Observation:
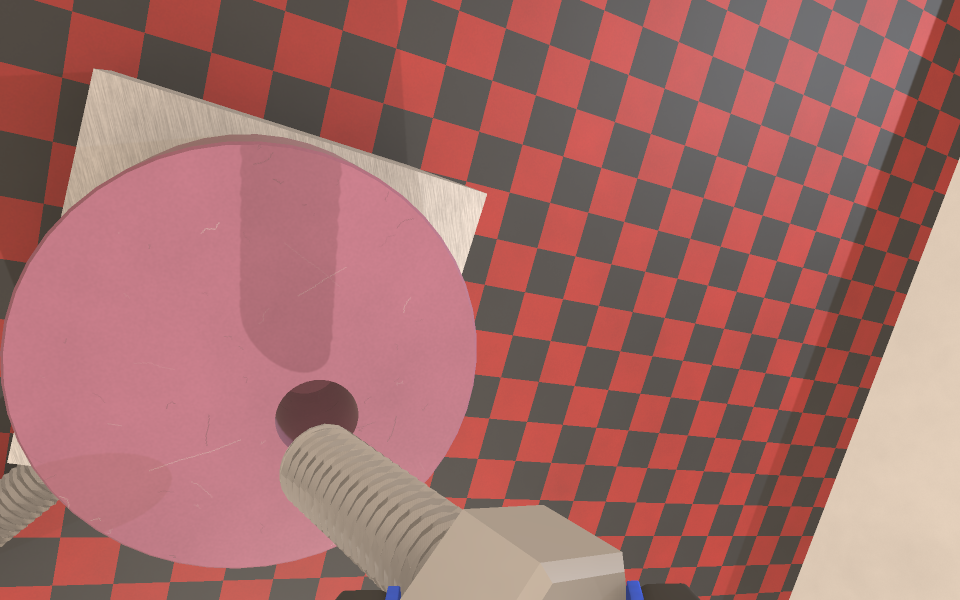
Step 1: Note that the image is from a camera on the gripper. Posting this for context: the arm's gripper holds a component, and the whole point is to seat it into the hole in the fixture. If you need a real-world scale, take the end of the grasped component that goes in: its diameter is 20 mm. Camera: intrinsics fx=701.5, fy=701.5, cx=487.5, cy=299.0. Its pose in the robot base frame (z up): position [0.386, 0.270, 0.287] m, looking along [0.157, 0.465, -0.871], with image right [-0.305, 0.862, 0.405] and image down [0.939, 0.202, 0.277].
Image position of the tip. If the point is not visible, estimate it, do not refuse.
[318, 464]

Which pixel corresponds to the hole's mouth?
[317, 418]

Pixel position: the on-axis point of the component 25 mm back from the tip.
[374, 510]

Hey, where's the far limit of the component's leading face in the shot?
[325, 498]

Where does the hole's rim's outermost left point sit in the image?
[275, 427]

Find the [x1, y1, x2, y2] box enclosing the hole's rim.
[275, 380, 358, 455]

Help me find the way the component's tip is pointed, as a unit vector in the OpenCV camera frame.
[-0.63, -0.19, 0.75]

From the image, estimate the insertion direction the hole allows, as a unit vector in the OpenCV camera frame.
[-0.31, -0.25, 0.92]

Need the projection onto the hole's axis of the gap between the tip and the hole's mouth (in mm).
18.3

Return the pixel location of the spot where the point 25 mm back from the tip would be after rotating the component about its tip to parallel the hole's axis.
[330, 524]

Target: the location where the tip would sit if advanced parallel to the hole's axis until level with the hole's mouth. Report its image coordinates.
[312, 429]

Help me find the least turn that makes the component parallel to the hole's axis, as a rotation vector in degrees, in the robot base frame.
[20, 8, 1]

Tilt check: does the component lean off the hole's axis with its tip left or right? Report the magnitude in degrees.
21° left

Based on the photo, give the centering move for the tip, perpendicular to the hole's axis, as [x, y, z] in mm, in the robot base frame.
[-3.3, 0.4, 0.0]

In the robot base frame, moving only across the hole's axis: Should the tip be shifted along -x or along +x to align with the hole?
-x

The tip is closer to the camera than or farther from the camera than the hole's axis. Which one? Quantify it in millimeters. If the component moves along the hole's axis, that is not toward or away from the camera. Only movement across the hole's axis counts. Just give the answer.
2.8 mm farther

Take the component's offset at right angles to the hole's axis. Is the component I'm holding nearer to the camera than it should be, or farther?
It's farther than it should be.
